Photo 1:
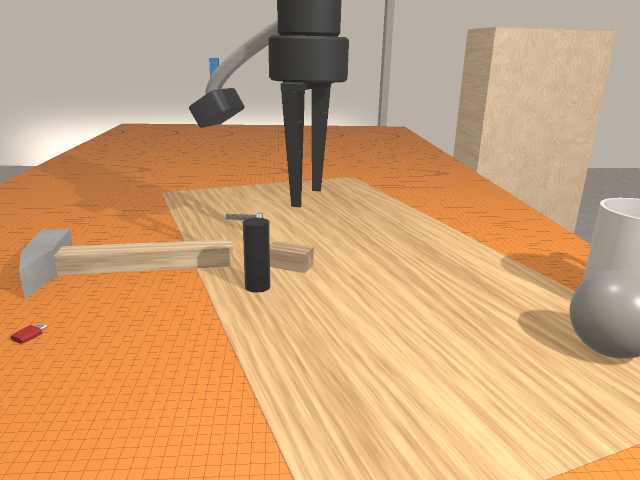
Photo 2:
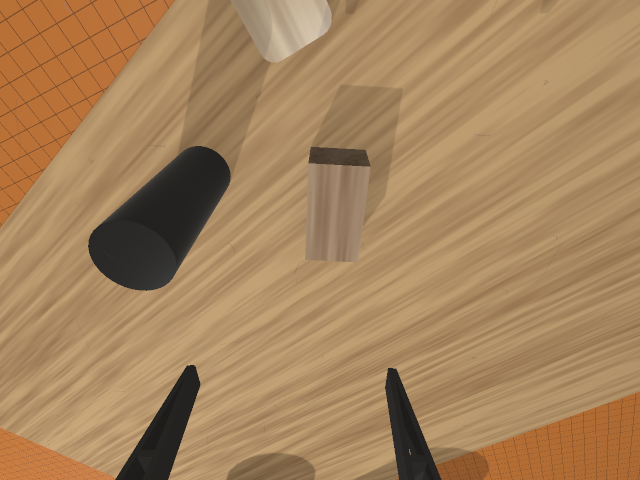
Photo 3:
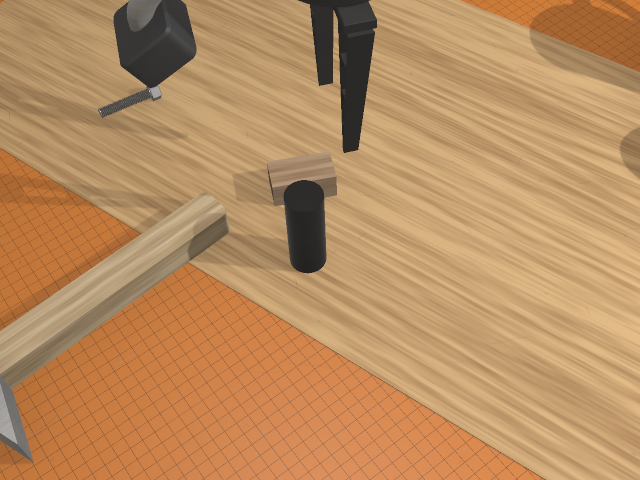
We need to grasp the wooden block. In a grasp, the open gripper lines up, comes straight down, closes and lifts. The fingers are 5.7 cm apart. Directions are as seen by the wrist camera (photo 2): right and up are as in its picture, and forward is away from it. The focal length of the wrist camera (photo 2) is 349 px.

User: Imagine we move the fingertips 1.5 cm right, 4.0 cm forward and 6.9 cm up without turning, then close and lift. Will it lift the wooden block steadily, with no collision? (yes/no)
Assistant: yes

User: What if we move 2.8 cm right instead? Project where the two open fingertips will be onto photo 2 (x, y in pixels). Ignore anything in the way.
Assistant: (288, 375) and (477, 377)

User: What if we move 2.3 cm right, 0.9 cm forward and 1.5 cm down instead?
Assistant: (278, 411) and (453, 414)

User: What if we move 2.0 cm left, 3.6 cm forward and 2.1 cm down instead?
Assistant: (181, 391) and (321, 393)
